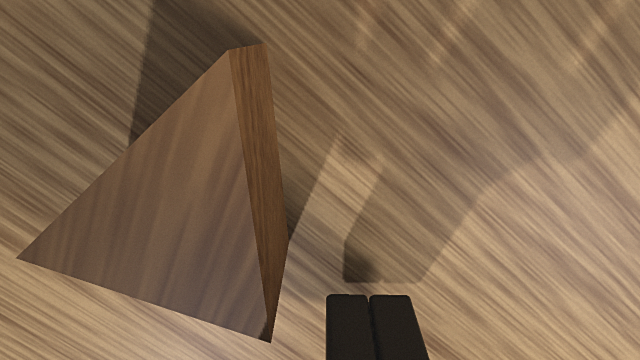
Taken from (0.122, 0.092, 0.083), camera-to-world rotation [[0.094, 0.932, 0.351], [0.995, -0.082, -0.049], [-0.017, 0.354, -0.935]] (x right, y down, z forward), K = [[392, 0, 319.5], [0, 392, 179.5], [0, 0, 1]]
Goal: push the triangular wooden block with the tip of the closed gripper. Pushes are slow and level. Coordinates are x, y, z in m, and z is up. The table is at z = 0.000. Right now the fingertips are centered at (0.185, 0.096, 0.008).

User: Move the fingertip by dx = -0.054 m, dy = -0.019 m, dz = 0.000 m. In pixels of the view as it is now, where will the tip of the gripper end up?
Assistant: (252, 87)

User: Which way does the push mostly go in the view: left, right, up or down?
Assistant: up

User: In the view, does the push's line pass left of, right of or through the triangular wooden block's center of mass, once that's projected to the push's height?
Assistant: Right of it

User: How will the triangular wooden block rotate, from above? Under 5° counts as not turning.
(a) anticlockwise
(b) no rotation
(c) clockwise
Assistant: a
